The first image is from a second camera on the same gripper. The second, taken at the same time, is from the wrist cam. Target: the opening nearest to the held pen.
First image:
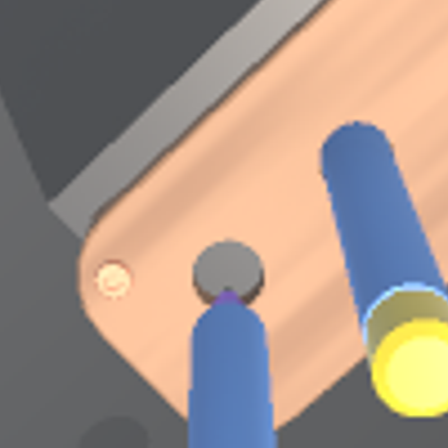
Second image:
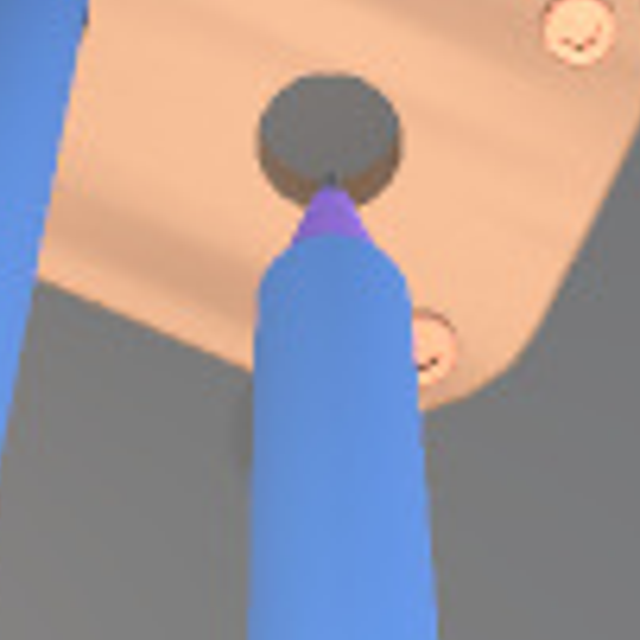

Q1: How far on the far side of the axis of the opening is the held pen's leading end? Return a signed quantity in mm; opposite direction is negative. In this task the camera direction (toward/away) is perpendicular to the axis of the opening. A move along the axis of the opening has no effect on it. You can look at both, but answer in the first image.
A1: -0.1

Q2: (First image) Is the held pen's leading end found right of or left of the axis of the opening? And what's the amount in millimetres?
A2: 0.1 mm left
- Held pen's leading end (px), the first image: (227, 289)
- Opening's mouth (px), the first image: (228, 276)
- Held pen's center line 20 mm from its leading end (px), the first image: (229, 349)
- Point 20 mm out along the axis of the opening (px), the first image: (230, 333)
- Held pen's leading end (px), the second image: (329, 178)
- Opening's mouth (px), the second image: (329, 142)
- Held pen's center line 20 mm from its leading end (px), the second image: (334, 333)
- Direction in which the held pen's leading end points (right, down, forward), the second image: [0.03, -0.22, 0.97]
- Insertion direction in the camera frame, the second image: [0.04, -0.22, 0.97]
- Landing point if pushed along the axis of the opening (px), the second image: (329, 144)
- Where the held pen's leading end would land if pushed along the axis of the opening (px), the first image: (227, 275)
